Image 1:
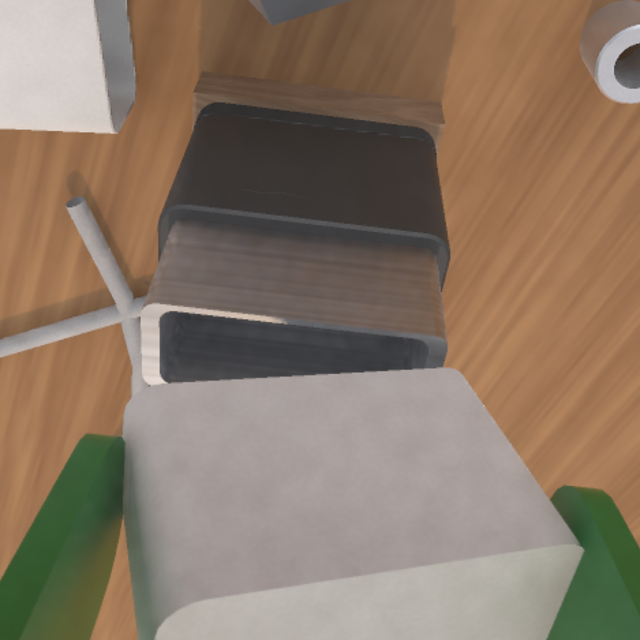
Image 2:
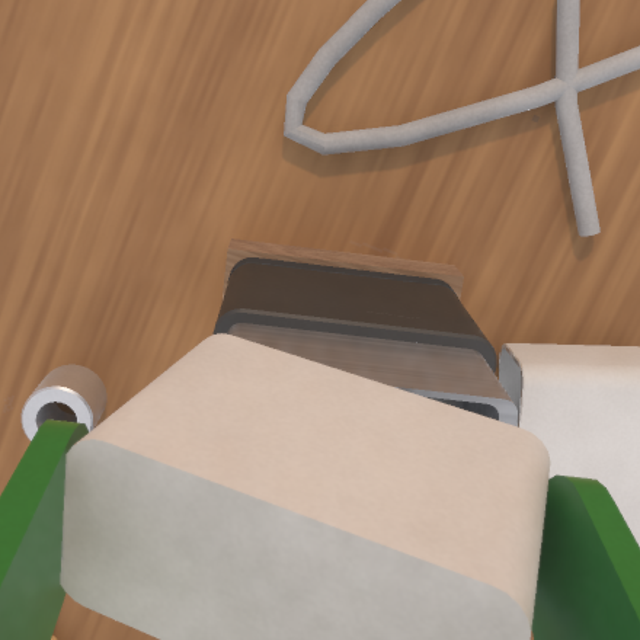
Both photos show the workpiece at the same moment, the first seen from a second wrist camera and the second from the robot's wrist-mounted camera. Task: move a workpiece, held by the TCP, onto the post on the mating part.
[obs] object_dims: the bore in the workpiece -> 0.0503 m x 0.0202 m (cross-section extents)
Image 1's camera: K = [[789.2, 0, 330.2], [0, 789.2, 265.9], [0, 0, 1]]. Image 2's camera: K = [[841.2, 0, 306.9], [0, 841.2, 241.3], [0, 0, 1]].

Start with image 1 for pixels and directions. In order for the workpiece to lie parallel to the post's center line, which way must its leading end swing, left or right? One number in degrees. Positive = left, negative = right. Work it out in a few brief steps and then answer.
Leading end at (300, 432)
30 mm back along its center line: (367, 601)
If it were straight, that would be at (283, 620)
The difference has a component of 80.9 px right
At about 8.21 px/mm, that's 80.9 / 8.21 = 9.9 mm
Its back end leans asin(9.9 / 30) = 19° that way, so its leading end points left
Answer: -19
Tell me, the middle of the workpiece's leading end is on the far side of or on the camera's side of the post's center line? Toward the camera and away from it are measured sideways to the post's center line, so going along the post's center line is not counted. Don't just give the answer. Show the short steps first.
Image 1: leading end at (300, 432), post at (291, 362)
Image 2: leading end at (354, 447), post at (361, 437)
Let g be the gap along the axis, d the offset away from image 1's camera, and s the offset to the right in image 1
s ≈ 2.4 mm
In image 1 it looks 10.4 mm out along the axis: 0.69 g + 0.73 d - 0.01 s = 10.4
In image 2 it looks 1.2 mm out along the axis: 0.42 g - 0.87 d - 0.25 s = 1.2
Solving: g = 11.4 mm, d = 3.5 mm
Answer: Far side
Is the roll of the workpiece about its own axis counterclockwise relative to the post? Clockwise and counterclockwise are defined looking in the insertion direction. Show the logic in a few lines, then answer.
Across its leading end, its midline runs from (121, 447) to (453, 420)
Matched to the post, that would run from (121, 457) to (456, 410)
So it's rolled about 4° clockwise
Answer: No
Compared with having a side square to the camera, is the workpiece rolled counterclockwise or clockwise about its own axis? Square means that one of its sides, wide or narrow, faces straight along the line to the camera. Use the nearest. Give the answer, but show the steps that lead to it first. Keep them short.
Across its leading end, its midline runs from (121, 447) to (453, 420)
Square to the camera, that would run from (134, 501) to (457, 366)
So it's rolled about 25° clockwise
Answer: Clockwise
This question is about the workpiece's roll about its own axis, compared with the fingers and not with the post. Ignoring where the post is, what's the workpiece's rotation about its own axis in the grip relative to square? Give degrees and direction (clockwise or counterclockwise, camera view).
3° clockwise
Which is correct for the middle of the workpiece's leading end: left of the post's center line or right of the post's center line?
Right
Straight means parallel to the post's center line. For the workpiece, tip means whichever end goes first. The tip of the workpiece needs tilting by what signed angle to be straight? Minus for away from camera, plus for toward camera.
+5°
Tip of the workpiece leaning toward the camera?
No
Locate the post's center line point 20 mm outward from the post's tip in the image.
(281, 460)
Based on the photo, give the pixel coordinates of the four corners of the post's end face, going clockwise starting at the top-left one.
(140, 301), (451, 337), (428, 417), (142, 386)
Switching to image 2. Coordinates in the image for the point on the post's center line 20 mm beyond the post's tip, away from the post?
(373, 500)
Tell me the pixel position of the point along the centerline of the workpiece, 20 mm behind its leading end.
(311, 523)
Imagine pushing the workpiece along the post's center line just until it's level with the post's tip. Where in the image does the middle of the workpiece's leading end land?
(349, 416)
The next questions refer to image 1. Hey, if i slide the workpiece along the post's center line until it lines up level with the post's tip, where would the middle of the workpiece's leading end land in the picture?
(304, 379)
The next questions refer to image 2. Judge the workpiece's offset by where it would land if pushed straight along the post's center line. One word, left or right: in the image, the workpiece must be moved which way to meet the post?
right
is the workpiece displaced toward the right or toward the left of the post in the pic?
toward the left
